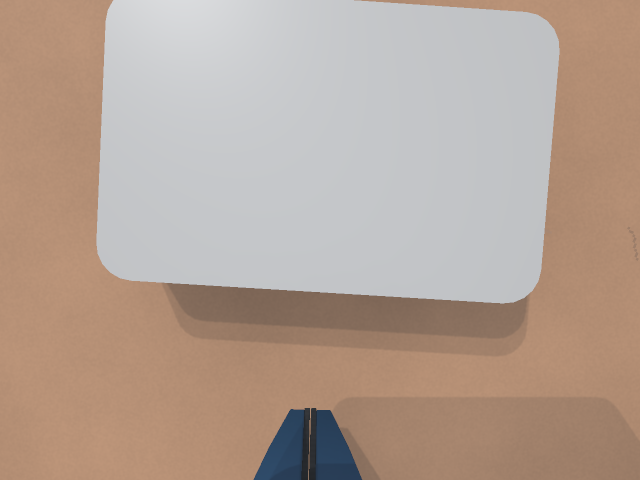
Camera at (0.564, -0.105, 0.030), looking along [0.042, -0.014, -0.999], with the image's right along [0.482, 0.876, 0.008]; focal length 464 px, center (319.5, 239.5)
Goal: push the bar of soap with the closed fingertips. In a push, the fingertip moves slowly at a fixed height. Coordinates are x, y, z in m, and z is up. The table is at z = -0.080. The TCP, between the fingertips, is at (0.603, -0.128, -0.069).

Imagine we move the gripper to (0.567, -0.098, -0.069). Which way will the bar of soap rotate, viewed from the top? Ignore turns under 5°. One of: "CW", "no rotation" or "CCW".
CCW

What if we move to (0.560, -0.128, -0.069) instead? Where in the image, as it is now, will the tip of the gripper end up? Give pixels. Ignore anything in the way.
(212, 253)

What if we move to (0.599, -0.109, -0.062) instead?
(381, 384)

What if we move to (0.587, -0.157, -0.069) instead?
(157, 427)
